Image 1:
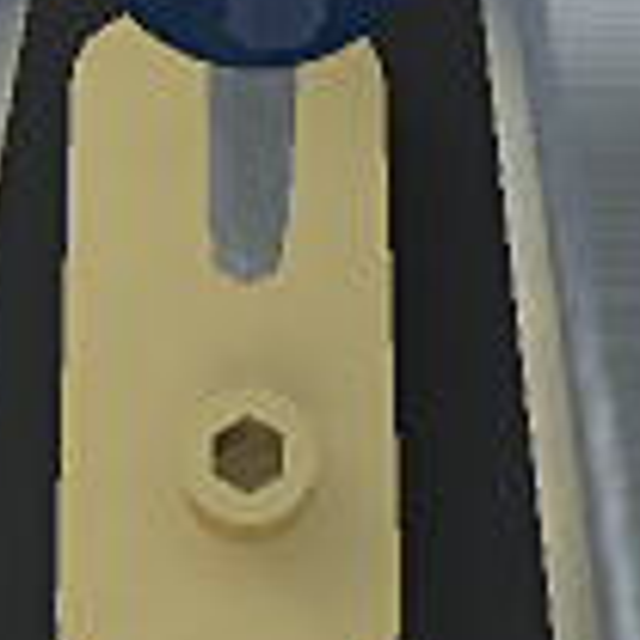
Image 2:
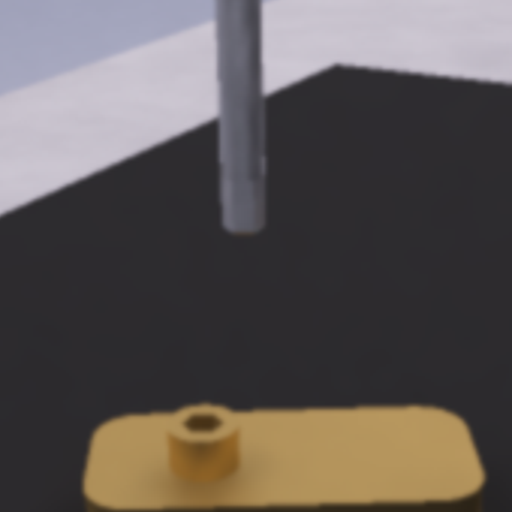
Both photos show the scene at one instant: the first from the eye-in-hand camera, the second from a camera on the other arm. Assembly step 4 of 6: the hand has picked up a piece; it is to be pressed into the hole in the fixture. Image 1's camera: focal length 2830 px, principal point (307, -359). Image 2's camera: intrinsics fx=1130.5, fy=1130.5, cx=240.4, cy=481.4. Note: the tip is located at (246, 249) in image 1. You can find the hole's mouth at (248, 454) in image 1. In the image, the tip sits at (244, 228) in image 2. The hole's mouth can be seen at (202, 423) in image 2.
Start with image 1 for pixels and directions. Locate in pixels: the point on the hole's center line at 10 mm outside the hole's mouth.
(249, 430)
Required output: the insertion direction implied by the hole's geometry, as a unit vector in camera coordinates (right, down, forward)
[-0.03, 0.51, 0.86]
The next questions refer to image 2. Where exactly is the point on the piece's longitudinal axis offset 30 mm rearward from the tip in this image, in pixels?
(239, 59)
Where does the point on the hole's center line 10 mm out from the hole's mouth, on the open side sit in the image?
(200, 379)
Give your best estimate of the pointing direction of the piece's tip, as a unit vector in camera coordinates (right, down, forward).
[0.03, 0.84, 0.54]
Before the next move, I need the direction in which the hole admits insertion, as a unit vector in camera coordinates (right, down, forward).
[0.03, 0.84, 0.54]
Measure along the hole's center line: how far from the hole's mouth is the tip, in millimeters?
40.9 mm
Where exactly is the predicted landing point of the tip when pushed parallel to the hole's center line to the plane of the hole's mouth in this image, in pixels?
(249, 420)
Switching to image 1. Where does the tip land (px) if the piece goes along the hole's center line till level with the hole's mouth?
(242, 368)
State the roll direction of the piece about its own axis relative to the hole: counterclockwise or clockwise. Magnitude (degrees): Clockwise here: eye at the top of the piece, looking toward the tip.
Clockwise, 2°
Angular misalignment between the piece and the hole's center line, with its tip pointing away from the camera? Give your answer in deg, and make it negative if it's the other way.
0
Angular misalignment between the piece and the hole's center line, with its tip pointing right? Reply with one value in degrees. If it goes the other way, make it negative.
0
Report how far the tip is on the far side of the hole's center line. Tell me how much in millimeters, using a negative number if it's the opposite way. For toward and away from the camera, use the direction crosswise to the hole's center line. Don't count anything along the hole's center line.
9.5
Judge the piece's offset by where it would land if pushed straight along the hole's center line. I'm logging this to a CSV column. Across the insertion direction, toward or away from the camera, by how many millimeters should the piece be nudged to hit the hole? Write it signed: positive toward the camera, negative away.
9.5
